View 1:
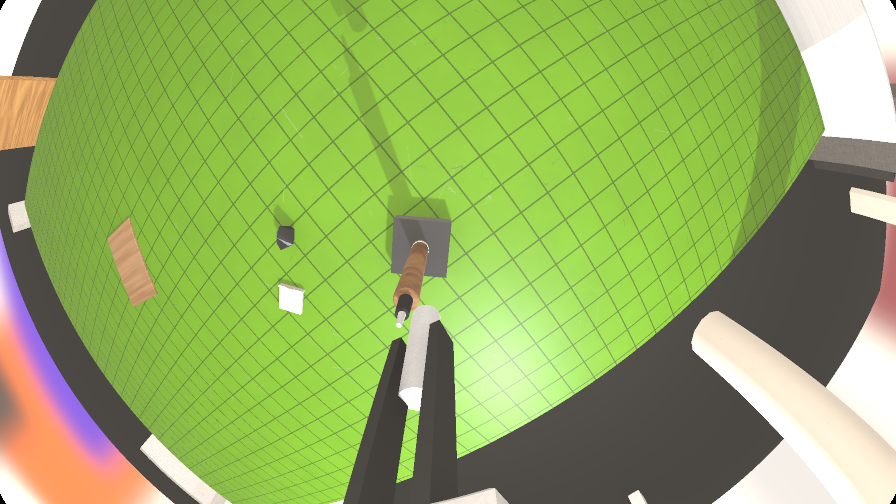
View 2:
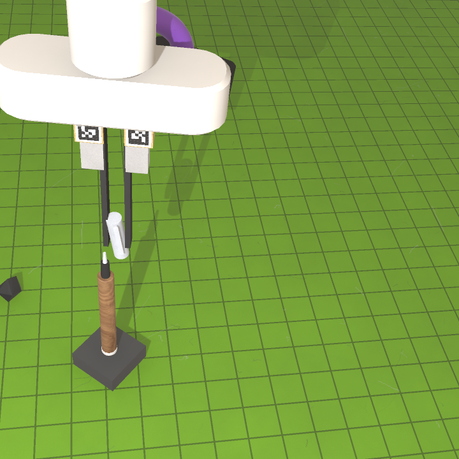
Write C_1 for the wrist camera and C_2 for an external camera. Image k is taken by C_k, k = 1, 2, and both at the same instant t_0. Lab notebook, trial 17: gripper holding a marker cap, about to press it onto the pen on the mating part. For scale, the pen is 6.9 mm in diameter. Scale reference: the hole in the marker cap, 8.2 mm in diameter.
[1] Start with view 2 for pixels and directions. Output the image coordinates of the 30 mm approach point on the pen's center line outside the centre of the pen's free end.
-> (102, 223)
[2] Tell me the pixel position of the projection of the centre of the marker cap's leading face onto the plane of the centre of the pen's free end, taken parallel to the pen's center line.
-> (121, 254)
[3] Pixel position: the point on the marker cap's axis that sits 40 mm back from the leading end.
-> (113, 218)
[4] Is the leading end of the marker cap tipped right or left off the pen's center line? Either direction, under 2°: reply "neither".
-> Right
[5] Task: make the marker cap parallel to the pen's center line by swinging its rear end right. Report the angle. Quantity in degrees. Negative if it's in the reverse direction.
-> 6.7
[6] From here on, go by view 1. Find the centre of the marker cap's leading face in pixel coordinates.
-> (426, 315)
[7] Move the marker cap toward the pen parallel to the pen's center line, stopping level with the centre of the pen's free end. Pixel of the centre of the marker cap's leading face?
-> (426, 314)
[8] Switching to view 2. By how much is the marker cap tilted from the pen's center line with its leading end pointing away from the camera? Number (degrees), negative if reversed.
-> 6.6
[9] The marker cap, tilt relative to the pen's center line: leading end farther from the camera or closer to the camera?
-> Farther
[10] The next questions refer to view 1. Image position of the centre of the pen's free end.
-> (398, 325)
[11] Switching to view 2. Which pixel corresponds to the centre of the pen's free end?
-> (104, 252)
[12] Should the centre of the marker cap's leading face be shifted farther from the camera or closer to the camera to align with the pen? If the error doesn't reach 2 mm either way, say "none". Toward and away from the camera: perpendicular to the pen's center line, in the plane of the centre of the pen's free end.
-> Farther
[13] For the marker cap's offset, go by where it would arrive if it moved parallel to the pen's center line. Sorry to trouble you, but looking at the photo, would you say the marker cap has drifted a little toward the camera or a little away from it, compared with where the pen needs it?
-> toward
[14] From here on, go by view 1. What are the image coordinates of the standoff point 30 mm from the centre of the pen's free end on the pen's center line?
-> (386, 370)
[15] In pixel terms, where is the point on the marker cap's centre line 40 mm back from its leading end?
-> (416, 398)
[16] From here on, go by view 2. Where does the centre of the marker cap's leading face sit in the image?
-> (121, 253)
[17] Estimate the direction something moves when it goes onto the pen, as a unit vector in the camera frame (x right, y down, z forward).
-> [-0.09, 0.69, 0.71]
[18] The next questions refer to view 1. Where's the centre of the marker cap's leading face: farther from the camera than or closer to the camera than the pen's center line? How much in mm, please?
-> Closer, 7.4 mm
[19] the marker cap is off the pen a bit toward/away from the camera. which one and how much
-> toward, 7.4 mm
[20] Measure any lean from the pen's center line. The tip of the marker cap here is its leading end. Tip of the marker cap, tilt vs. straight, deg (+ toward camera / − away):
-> 9.4°
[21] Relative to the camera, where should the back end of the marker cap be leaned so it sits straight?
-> Toward the camera
